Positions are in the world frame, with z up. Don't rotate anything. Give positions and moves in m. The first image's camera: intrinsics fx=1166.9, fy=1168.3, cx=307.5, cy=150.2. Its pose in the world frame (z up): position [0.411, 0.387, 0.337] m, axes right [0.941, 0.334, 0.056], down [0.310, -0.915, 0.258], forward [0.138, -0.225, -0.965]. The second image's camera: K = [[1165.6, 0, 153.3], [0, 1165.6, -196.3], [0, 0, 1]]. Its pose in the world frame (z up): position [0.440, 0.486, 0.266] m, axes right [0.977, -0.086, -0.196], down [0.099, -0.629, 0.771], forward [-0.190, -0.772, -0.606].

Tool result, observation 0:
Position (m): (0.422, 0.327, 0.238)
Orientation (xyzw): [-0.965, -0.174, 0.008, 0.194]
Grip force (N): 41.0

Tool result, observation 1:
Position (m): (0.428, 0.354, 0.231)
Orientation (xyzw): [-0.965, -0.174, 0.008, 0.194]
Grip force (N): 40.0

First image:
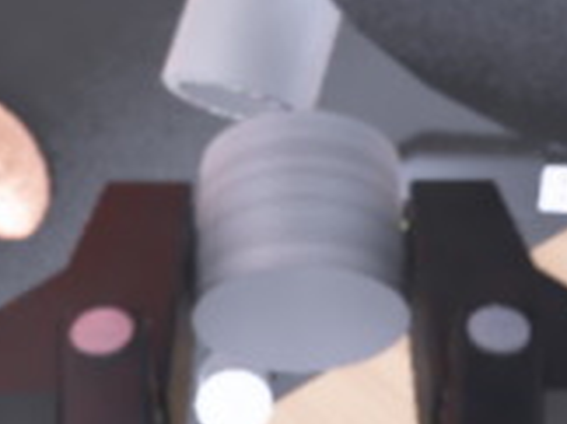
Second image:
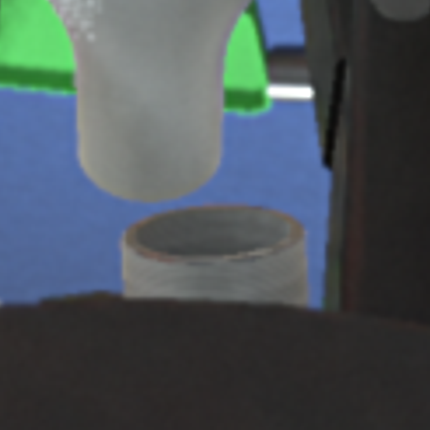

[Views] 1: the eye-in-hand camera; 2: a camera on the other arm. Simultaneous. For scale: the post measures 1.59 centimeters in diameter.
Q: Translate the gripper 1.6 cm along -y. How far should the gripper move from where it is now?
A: (0.000, -0.016, 0.000)
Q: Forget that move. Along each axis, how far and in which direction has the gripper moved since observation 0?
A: (0.006, 0.027, -0.007)
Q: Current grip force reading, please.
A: 40.0 N
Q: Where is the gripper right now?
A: (0.428, 0.354, 0.231)
